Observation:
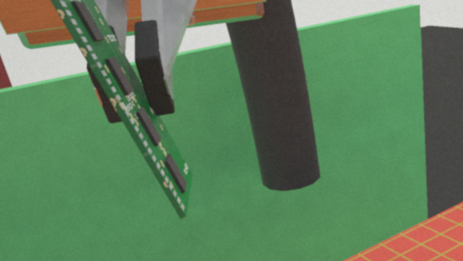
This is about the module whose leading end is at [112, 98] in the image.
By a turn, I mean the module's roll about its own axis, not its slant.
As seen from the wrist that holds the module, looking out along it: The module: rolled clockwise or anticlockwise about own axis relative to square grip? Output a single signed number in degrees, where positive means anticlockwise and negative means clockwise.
-15.7
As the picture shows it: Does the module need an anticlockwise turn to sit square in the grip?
No
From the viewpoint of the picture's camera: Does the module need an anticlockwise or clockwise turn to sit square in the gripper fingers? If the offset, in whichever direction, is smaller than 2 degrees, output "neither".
Clockwise
